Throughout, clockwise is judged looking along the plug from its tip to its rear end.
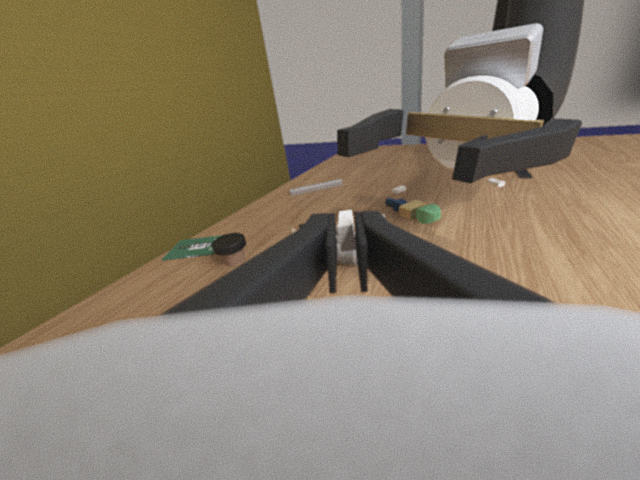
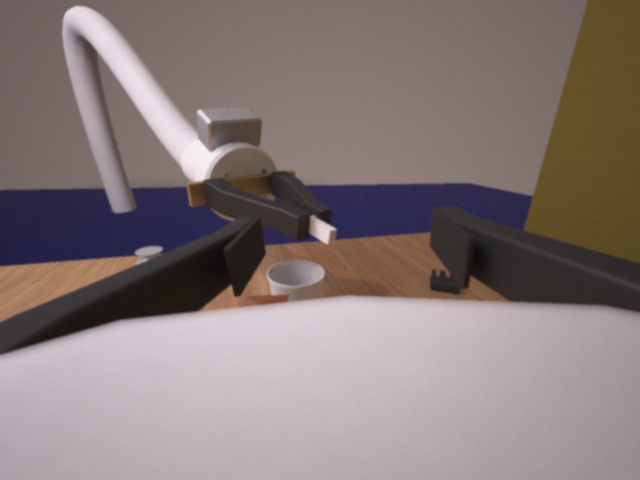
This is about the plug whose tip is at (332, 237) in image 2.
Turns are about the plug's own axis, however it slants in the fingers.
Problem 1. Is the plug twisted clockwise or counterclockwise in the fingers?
Clockwise
